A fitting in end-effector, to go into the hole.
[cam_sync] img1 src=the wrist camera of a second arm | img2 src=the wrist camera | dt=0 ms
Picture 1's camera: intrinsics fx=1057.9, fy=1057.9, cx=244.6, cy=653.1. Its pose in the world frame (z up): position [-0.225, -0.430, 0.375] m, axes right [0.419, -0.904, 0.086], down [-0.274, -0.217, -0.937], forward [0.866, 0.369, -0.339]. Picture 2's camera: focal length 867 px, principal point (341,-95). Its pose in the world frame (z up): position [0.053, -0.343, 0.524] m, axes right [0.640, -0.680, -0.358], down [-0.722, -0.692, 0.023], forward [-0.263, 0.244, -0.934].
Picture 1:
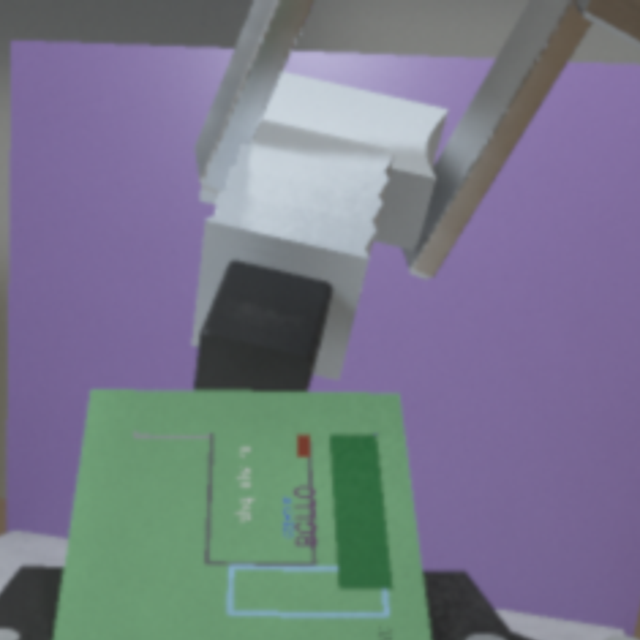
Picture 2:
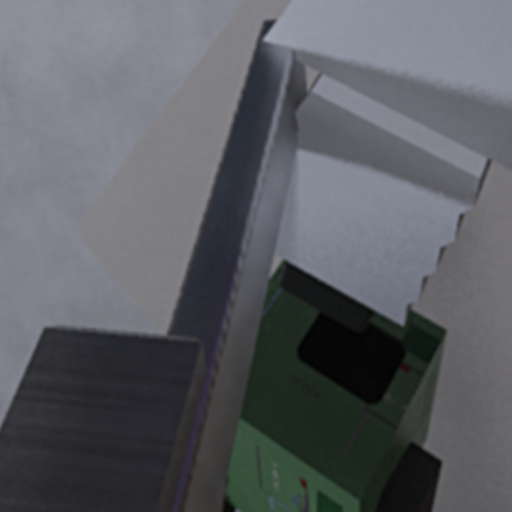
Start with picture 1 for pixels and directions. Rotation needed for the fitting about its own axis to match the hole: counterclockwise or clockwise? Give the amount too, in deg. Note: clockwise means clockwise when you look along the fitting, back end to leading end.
Clockwise, 7°

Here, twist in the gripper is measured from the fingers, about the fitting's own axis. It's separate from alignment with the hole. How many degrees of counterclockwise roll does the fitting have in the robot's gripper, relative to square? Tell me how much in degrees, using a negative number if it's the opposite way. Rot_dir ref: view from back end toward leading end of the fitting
-18

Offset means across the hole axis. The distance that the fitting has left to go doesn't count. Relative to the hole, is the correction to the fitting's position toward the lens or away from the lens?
Away from the lens

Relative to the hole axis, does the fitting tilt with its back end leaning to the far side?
Yes

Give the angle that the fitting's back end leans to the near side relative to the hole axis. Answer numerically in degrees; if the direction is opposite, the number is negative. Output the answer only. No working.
-3

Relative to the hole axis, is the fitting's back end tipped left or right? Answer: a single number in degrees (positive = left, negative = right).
-11

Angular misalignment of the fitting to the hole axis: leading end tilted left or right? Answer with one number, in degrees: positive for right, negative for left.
-11
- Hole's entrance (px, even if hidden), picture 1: (273,519)
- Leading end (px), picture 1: (251,377)
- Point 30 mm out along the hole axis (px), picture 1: (272,397)
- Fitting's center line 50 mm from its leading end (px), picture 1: (299,234)
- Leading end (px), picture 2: (332,281)
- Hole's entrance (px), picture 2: (351,350)
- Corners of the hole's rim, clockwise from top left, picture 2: (329,296), (411,345), (376,410), (291,355)
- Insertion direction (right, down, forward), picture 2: [-0.02, 0.80, 0.60]
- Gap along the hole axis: 31 mm
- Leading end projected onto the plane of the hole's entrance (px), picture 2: (330,354)
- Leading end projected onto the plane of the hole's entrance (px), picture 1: (250,504)

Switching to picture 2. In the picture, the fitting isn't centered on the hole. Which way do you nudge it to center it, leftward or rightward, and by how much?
Rightward, 5 mm

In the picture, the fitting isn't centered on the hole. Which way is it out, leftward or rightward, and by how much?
Leftward, 5 mm
